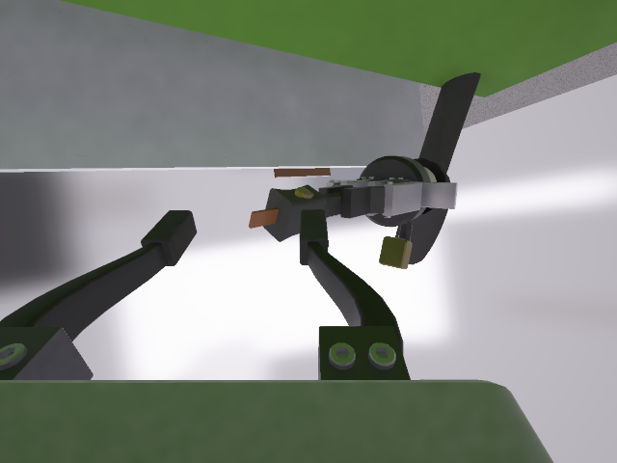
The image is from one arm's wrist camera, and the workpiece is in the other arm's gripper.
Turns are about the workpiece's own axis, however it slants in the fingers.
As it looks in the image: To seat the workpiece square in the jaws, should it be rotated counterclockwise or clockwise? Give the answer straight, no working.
counterclockwise
